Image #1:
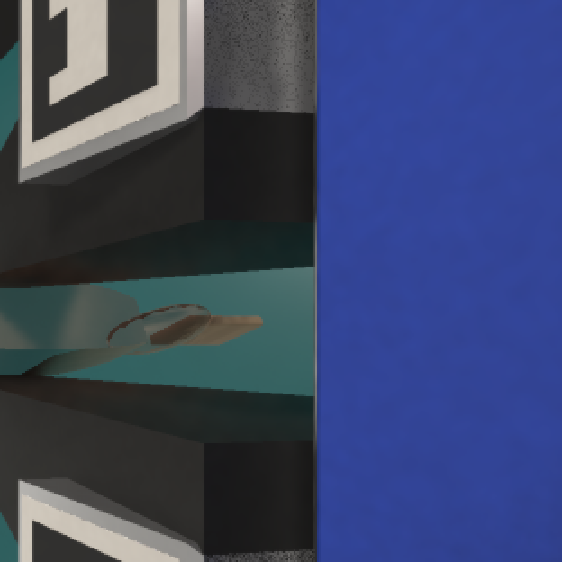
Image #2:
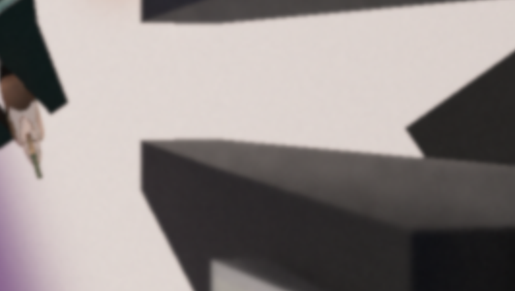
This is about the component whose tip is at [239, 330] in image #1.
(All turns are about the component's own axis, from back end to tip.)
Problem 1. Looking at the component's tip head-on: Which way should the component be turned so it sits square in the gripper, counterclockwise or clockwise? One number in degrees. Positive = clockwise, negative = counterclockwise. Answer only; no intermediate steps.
-21

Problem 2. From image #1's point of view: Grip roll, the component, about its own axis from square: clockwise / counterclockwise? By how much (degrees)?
Counterclockwise, 21°

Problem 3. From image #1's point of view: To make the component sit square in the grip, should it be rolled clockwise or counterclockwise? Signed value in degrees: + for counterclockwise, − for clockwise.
-21

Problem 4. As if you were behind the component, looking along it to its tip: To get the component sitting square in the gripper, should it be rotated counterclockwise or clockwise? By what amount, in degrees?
Clockwise, 21°
